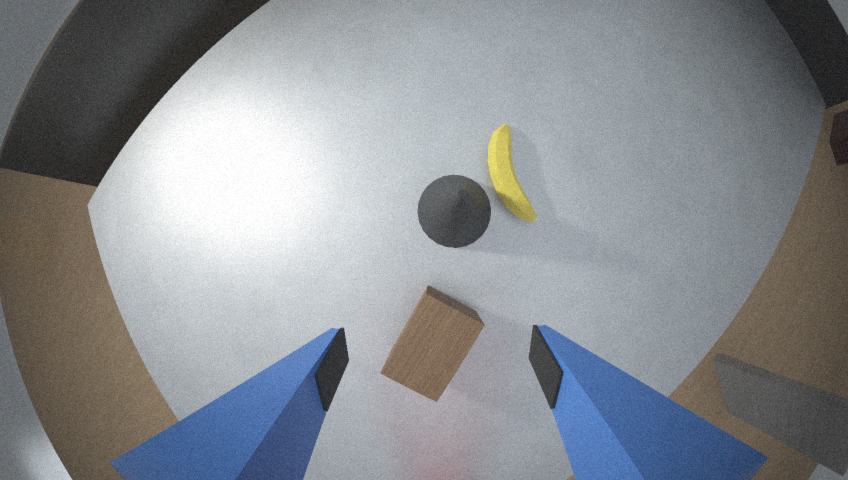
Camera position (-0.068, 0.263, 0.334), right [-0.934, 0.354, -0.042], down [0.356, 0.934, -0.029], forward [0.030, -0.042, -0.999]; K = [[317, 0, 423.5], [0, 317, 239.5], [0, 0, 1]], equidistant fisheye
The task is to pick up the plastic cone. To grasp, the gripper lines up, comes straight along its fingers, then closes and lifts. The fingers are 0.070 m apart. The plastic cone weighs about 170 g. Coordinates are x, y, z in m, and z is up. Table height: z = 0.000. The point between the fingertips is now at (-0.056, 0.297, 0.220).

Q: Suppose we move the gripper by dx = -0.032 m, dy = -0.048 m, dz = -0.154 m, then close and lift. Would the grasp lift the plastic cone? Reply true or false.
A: false

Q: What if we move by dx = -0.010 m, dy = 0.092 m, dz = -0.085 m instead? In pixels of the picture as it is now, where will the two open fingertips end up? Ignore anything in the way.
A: (447, 419) and (544, 411)

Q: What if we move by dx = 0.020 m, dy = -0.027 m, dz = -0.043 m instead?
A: (317, 284) and (452, 283)

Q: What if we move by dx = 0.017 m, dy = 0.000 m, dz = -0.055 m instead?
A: (347, 324) and (473, 325)

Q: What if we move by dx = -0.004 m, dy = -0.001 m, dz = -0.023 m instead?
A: (367, 324) and (523, 321)
